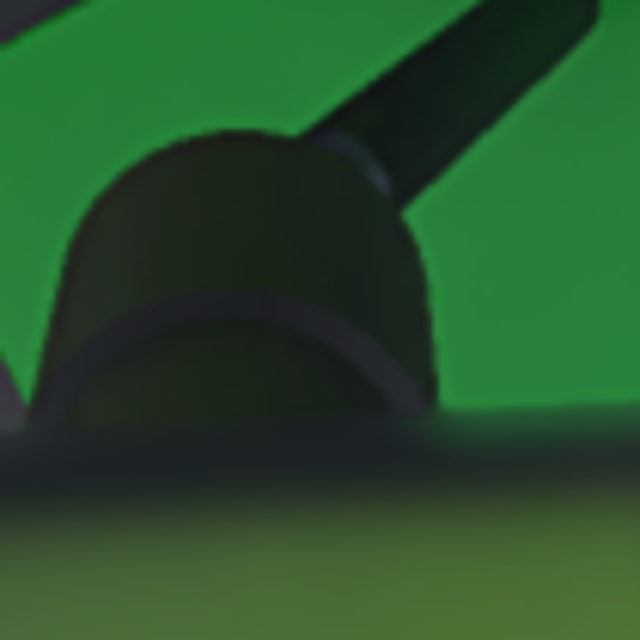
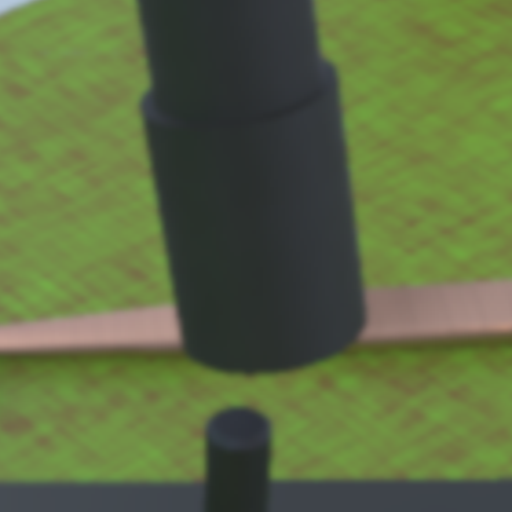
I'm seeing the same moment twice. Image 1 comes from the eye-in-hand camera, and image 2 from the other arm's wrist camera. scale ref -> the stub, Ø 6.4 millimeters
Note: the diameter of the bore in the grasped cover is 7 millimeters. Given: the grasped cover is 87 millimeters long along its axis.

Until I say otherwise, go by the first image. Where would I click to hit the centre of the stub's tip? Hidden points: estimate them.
(321, 199)
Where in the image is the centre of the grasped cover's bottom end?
(244, 308)
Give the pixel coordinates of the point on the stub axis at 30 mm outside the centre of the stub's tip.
(150, 343)
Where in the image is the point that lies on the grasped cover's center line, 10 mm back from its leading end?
(239, 380)
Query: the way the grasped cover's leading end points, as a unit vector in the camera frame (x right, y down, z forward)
[-0.07, -0.31, 0.95]
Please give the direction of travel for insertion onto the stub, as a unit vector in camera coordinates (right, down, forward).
[0.16, -0.22, 0.96]
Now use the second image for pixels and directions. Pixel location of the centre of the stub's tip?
(239, 422)
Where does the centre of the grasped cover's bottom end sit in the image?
(274, 331)
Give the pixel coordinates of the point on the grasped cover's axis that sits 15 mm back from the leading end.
(252, 181)
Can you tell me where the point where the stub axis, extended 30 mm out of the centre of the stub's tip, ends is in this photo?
(249, 152)
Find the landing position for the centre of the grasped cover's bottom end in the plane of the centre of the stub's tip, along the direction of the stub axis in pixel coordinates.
(270, 406)
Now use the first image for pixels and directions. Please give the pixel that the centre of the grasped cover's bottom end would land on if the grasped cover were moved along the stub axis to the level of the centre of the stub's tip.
(291, 266)
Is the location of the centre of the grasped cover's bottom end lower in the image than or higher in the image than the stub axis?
Lower
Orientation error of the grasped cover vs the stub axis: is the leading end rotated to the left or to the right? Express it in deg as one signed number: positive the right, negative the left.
-13.3
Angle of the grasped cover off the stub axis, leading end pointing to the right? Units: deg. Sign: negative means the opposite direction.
-13.3
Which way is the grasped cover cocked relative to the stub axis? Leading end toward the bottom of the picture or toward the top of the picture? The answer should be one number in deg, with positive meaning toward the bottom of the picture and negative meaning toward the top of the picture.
-5.3
